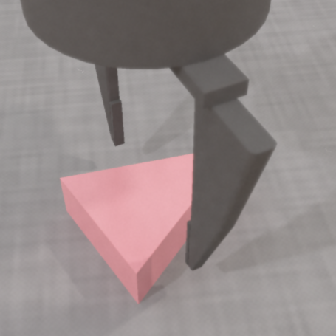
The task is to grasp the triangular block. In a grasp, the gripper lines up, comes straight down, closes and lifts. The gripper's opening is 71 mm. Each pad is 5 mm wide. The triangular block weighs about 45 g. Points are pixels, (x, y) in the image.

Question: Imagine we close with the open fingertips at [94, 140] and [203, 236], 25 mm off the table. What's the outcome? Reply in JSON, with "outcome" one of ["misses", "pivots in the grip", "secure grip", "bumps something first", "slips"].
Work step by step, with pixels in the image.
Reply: Way in: clear.
Between the pads: nothing. They close 3 mm short of it.
Answer: {"outcome": "misses"}
